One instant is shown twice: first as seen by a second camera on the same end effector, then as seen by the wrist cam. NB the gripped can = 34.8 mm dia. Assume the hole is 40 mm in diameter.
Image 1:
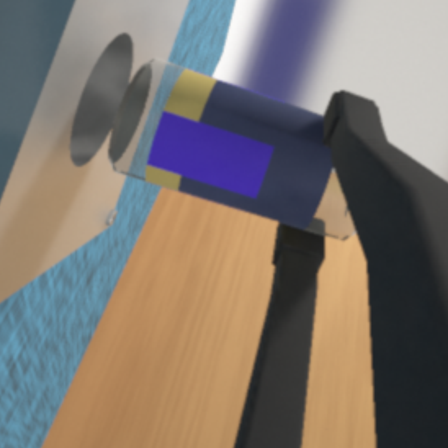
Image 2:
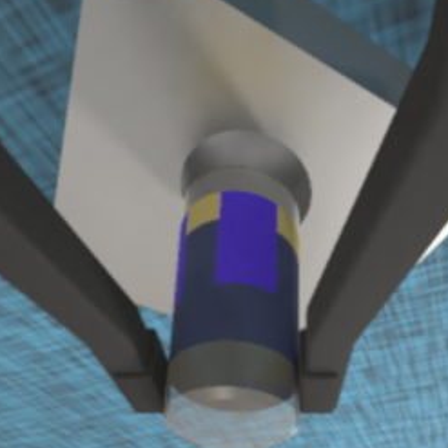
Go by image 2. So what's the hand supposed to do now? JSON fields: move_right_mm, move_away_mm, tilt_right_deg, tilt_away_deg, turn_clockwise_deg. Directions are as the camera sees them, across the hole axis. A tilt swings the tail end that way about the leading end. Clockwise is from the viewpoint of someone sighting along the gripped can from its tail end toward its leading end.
{"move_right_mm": 1.3, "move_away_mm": -0.1, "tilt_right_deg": 0, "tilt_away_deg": 0, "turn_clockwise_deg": 0}
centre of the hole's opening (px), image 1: (104, 99)
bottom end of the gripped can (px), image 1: (131, 112)
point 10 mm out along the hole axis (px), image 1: (139, 111)
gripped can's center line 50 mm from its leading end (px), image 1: (295, 166)
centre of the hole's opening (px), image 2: (246, 194)
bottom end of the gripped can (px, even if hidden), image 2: (241, 214)
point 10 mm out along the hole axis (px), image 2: (245, 219)
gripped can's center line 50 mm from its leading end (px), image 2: (235, 355)
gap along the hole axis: 8 mm
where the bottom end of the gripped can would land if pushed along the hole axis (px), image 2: (242, 194)
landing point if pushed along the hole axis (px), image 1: (104, 103)
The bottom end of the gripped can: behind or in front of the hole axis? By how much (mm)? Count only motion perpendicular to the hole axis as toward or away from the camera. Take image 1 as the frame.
behind, 1 mm
